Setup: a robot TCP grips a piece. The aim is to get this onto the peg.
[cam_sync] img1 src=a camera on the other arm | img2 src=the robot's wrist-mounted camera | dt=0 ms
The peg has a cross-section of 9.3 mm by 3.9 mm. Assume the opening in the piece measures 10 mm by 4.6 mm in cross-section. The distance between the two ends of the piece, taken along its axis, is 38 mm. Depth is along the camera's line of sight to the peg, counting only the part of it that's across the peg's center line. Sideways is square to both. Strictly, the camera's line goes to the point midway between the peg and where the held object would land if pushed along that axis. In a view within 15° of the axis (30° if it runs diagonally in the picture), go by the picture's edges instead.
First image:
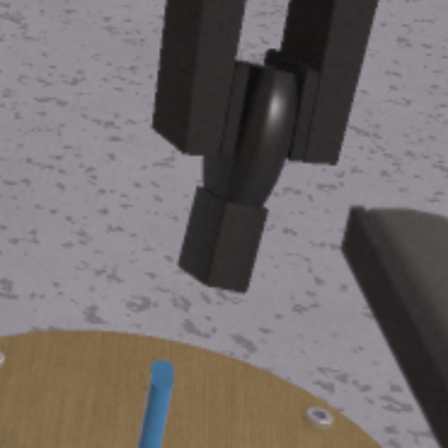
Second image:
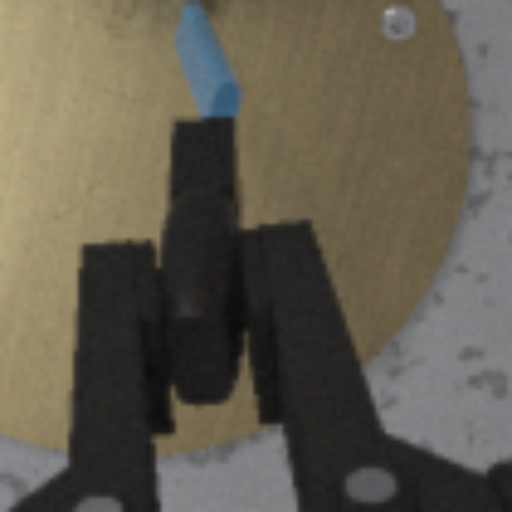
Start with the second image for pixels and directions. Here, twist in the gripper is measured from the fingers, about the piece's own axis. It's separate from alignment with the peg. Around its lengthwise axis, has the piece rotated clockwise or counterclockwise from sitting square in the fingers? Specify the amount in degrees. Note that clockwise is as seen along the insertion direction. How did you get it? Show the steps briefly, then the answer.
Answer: Across its leading end, its midline runs from (176, 160) to (238, 157)
Square in the fingers, that would run from (176, 160) to (238, 157)
So it's rolled about 0°
Answer: 0°
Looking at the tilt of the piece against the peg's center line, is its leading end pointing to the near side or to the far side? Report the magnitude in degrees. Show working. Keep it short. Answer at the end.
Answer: Leading end at (207, 158)
30 mm back along its center line: (201, 315)
If it were straight, that would be at (240, 252)
The difference has a component of 51.3 px to the far side
At about 7.84 px/mm, that's 51.3 / 7.84 = 6.5 mm
Its tail end leans asin(6.5 / 30) = 13° that way, so its leading end points to the near side
Answer: near side, 13°
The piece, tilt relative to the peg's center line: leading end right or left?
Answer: right
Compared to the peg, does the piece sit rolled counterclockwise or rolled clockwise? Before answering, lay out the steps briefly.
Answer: Across its leading end, its midline runs from (176, 160) to (238, 157)
Matched to the peg, that would run from (177, 152) to (237, 165)
So it's rolled about 18° counterclockwise
Answer: counterclockwise
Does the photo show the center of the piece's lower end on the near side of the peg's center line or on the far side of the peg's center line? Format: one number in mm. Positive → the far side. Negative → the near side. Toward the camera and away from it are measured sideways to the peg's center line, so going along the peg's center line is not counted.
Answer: -2.6
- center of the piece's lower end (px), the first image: (211, 279)
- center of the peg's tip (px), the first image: (162, 374)
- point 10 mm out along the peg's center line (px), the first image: (171, 326)
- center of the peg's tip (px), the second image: (224, 112)
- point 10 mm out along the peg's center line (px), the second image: (233, 136)
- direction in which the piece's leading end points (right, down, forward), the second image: [0.08, -0.65, 0.75]
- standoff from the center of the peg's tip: 20.5 mm
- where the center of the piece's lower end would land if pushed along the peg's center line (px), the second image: (189, 107)
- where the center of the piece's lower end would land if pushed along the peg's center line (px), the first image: (190, 378)
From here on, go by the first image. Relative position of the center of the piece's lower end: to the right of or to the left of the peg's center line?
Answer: right
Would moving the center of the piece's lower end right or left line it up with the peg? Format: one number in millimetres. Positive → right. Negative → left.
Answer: -5.0
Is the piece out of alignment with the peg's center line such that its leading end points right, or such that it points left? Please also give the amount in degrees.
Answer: left, 3°
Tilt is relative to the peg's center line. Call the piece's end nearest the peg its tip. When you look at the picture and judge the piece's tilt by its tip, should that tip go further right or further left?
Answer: The tip should go further right.
